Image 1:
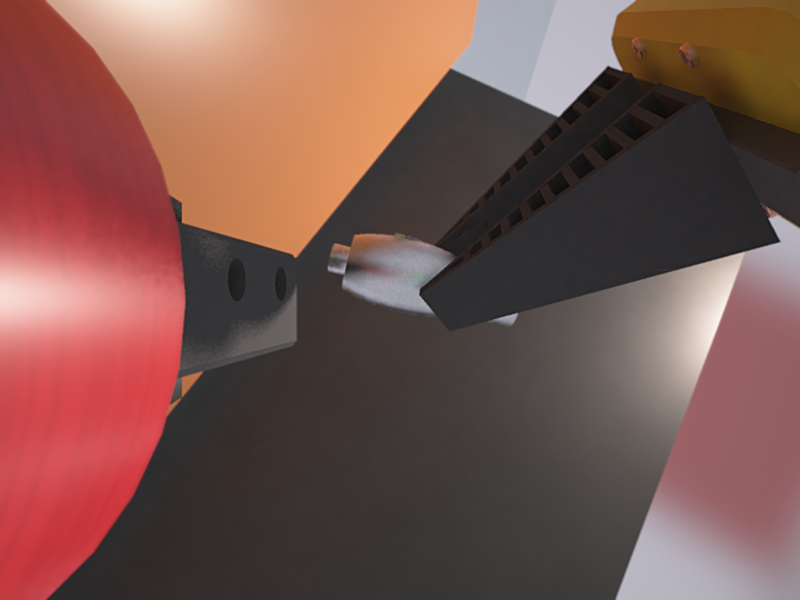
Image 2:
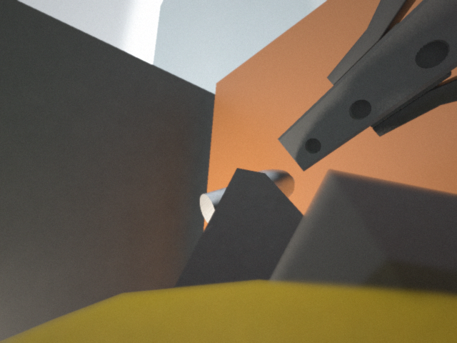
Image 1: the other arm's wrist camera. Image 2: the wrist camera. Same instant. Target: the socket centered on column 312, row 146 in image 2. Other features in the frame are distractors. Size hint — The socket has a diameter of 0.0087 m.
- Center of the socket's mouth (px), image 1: [281, 283]
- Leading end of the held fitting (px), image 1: [331, 257]
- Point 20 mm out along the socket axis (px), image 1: [360, 283]
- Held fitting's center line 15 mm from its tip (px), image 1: [382, 270]
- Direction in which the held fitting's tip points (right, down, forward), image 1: [-0.97, -0.24, -0.05]
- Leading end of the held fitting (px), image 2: [289, 181]
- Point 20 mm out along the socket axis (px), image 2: [298, 156]
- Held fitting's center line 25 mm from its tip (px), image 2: [257, 192]
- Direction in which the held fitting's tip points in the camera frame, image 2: [0.82, -0.23, 0.53]
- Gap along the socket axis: 7.9 mm
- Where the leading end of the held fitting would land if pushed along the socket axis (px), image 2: [294, 176]
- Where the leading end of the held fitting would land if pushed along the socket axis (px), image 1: [304, 257]
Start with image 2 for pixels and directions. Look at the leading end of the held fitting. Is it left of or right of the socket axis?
Left
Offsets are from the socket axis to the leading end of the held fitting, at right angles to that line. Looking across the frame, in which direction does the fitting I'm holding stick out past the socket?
To the left.
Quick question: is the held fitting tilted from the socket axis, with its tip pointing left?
No
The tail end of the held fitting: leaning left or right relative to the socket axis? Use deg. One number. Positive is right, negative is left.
-15.9
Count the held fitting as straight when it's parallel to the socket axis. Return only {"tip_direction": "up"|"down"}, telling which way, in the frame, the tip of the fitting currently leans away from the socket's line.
{"tip_direction": "down"}
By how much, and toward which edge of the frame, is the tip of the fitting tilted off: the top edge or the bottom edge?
2.4° toward the bottom edge
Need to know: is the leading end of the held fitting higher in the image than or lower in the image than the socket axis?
Lower
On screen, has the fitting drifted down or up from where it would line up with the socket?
Down
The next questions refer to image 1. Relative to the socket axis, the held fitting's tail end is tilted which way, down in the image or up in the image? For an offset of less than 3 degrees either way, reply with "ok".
Down
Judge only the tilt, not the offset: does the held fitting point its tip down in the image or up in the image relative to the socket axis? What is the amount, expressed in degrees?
14.1 degrees up
